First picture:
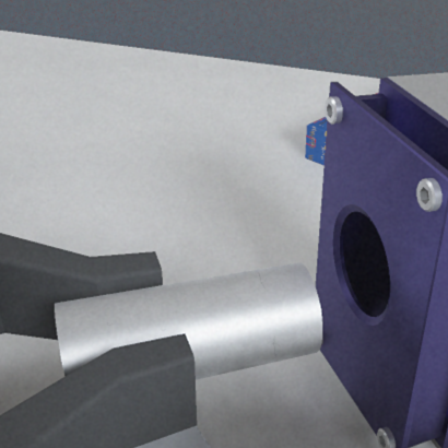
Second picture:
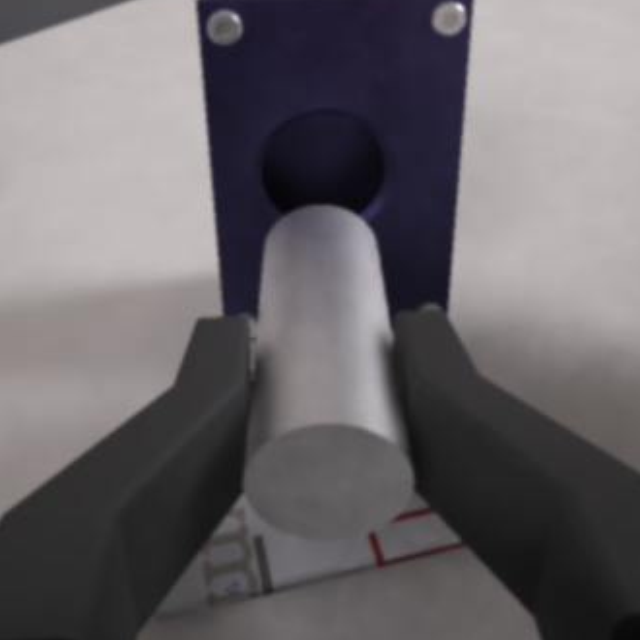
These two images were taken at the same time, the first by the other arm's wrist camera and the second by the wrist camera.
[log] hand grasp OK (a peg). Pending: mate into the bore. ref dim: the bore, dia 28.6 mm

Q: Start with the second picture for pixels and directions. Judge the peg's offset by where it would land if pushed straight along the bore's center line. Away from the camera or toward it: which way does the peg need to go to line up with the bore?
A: toward
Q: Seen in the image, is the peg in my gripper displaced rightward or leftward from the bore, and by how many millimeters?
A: Leftward, 4.3 mm
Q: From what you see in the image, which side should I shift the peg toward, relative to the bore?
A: The right
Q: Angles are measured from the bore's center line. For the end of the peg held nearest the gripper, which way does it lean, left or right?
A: left
